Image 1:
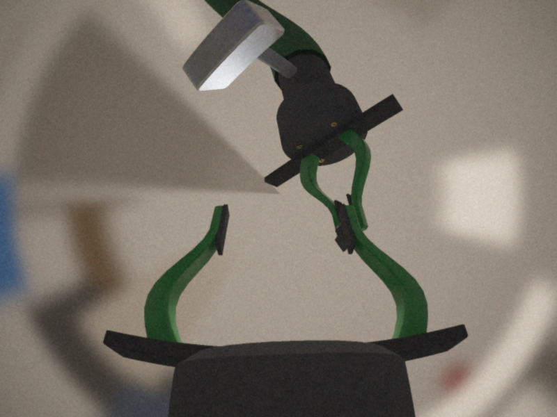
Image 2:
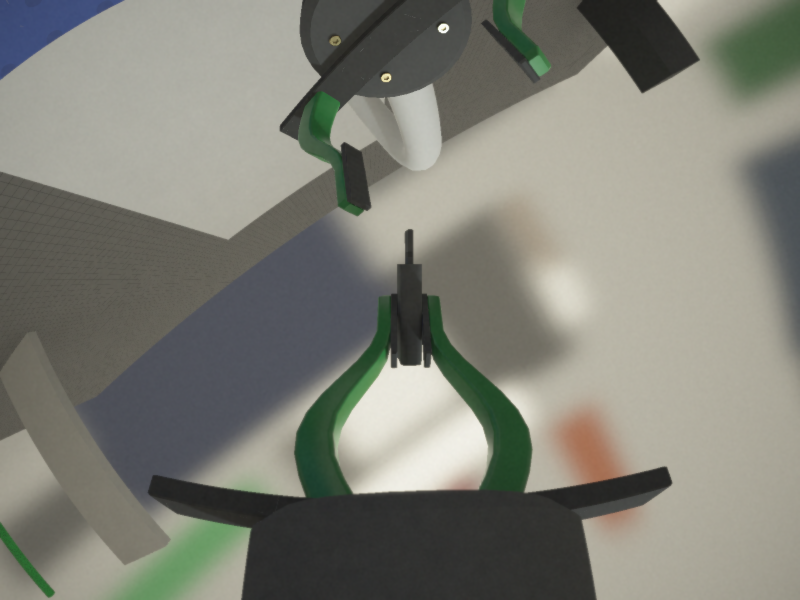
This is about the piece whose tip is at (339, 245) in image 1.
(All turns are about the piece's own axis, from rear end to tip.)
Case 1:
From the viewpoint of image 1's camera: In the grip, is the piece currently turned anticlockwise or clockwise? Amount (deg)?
6° anticlockwise
